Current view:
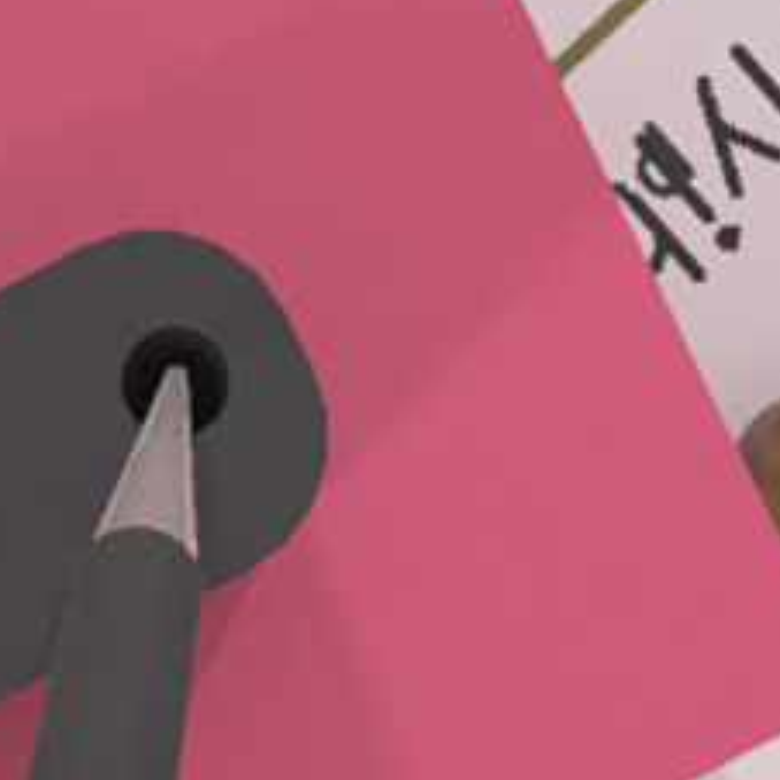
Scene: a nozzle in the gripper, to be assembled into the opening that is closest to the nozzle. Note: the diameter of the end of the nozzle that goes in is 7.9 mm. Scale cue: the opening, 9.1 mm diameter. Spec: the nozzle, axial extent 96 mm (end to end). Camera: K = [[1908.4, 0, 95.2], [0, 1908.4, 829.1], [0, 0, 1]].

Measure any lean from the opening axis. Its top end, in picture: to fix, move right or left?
right
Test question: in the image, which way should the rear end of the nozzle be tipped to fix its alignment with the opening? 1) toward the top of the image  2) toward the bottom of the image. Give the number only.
1
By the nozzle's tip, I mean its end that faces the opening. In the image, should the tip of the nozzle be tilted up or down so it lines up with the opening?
down
